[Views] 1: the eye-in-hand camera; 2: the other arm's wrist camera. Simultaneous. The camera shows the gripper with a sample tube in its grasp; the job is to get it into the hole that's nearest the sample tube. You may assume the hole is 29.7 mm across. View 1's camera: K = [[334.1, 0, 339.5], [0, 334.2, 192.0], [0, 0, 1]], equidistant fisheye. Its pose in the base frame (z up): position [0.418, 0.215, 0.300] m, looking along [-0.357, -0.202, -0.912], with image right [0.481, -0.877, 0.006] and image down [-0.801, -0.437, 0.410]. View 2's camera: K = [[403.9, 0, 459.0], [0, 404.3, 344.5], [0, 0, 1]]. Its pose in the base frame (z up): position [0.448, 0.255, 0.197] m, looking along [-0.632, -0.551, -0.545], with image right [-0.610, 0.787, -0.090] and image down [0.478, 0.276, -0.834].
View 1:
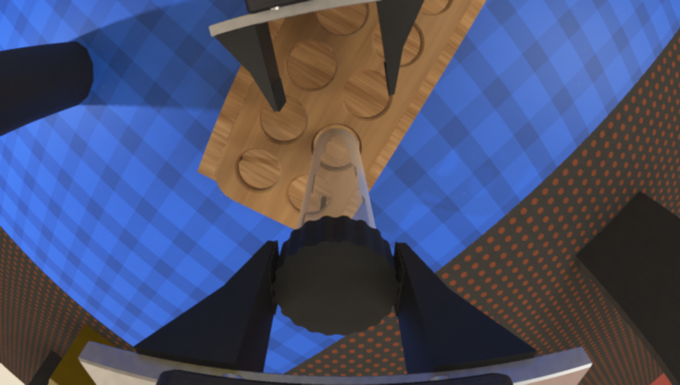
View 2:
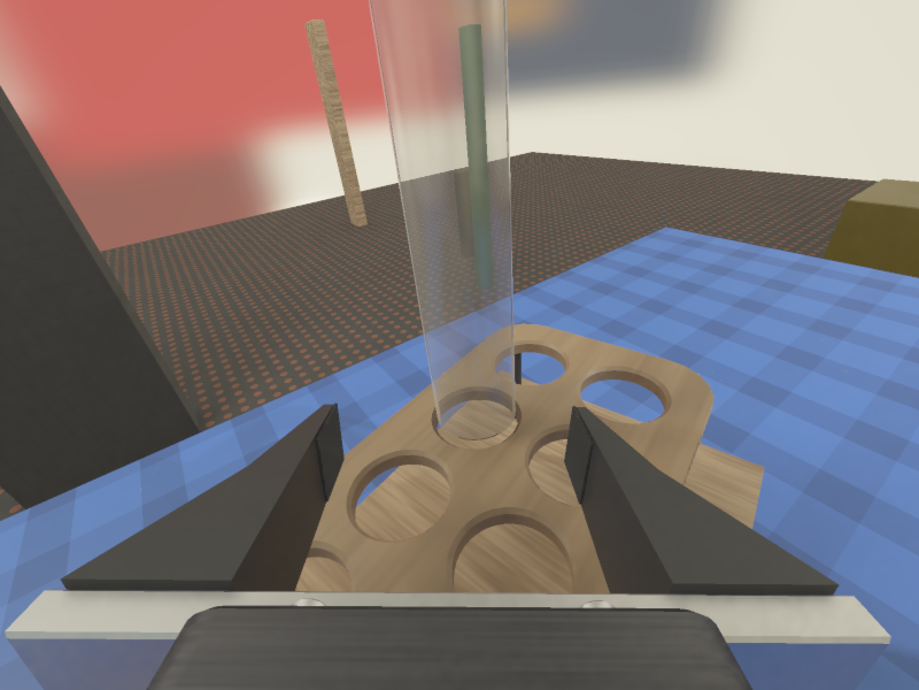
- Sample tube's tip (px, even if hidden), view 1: (336,149)
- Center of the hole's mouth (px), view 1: (336,148)
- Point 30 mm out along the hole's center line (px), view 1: (336,163)
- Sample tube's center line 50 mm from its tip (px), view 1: (336,178)
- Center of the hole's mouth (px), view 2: (476,415)
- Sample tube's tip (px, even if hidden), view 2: (476,413)
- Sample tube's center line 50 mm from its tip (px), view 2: (464,285)
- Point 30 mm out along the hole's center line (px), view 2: (469,345)
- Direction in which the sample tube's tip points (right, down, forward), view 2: [0.09, 0.83, 0.55]
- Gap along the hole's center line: 0.2 mm
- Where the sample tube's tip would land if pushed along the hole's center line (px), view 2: (476,413)
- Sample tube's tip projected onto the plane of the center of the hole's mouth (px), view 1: (336,149)
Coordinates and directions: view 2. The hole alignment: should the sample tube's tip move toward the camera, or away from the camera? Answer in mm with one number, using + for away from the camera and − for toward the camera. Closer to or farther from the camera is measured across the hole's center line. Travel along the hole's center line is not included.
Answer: -0.8
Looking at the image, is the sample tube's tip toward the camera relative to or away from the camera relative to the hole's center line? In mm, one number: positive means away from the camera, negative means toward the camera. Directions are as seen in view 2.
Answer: 0.8
